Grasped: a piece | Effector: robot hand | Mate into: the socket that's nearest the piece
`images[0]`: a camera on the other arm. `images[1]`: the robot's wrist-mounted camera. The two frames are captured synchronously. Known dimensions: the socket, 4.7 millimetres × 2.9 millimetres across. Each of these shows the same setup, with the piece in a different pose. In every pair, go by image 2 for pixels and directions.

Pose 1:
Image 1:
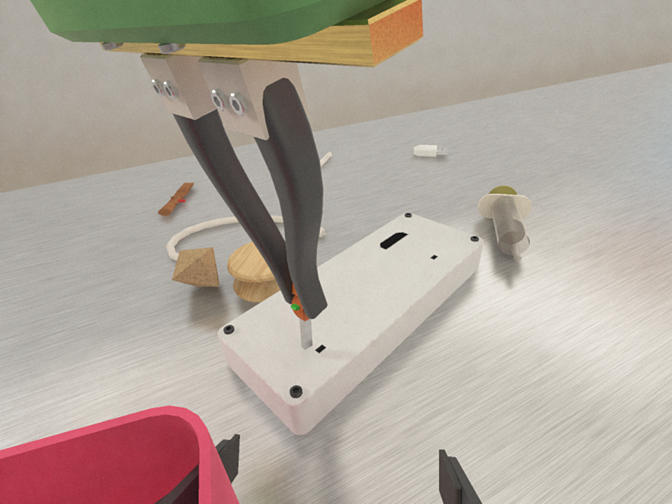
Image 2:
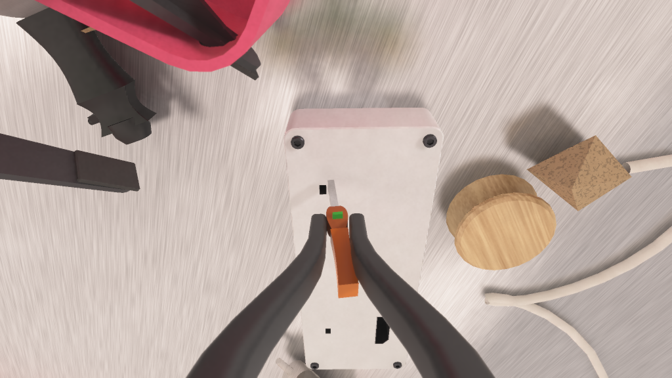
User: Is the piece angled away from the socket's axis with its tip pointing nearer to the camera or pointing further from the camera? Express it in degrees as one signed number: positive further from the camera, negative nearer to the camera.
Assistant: -8
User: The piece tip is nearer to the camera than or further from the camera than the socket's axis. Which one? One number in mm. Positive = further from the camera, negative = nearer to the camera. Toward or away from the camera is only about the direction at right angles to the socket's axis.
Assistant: -5.0
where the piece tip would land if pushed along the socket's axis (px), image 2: [330, 179]
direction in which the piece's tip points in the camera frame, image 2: [-0.12, -0.66, 0.74]
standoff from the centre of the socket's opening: 3.0 mm

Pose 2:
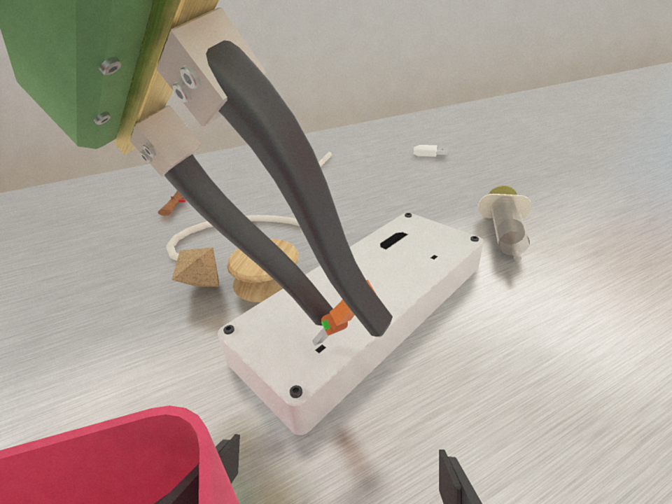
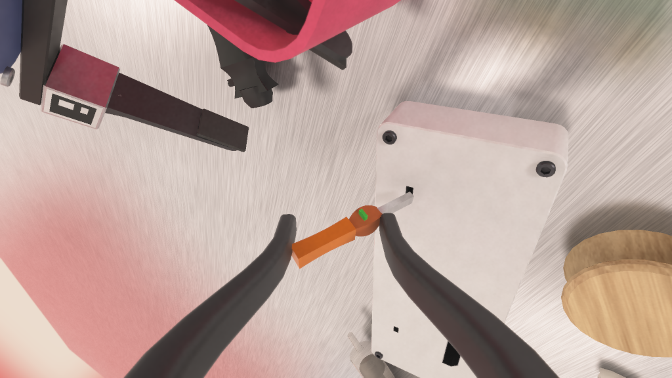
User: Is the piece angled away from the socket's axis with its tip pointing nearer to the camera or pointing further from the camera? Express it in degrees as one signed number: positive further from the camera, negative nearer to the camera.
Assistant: -15
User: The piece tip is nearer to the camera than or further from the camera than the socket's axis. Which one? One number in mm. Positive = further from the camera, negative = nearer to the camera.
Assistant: -0.8
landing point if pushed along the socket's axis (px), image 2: [413, 192]
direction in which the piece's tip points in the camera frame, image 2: [0.85, -0.39, 0.34]
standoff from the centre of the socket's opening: 3.4 mm
